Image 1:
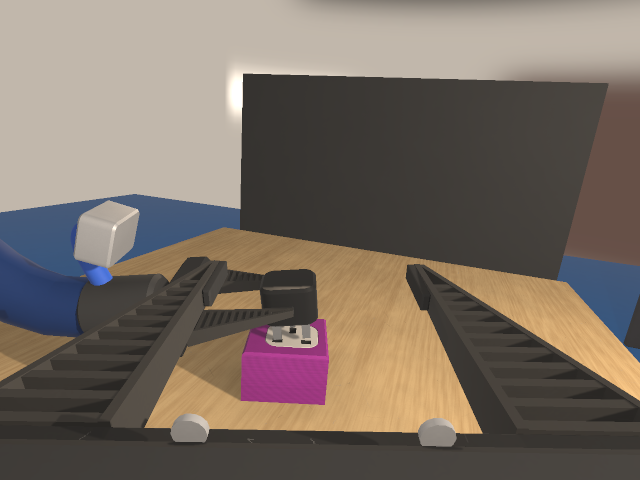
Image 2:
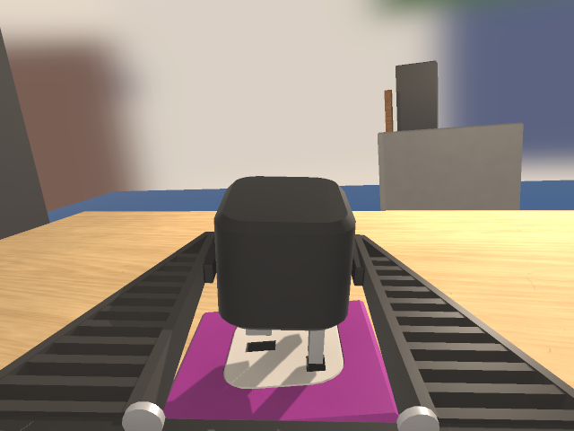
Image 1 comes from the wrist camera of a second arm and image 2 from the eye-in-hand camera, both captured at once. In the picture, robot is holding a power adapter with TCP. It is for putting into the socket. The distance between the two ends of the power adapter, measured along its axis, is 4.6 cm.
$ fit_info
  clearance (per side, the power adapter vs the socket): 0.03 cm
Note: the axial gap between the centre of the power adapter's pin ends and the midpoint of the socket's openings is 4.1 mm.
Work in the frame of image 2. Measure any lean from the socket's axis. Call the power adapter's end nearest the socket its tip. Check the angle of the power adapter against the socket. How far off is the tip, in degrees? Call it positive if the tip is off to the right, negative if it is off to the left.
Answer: -6°
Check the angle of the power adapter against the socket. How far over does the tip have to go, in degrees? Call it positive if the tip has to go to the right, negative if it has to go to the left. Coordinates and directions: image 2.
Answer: +6°
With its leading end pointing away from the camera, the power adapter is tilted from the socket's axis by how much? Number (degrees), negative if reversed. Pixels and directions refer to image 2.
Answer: +8
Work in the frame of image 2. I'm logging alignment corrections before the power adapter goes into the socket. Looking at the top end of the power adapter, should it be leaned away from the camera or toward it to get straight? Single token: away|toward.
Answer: away
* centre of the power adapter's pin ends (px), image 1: (292, 330)
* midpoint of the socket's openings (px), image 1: (292, 335)
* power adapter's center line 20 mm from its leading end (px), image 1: (290, 308)
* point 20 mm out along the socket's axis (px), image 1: (293, 312)
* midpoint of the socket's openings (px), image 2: (284, 344)
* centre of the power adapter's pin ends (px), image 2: (282, 332)
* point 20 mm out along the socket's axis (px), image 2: (277, 286)
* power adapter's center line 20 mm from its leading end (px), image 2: (283, 277)
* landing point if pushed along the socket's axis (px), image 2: (284, 344)
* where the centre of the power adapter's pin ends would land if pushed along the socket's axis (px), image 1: (292, 335)
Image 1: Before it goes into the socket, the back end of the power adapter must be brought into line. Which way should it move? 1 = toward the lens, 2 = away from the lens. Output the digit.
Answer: 2
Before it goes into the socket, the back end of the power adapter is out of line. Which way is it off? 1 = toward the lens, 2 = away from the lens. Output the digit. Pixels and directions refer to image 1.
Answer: 1
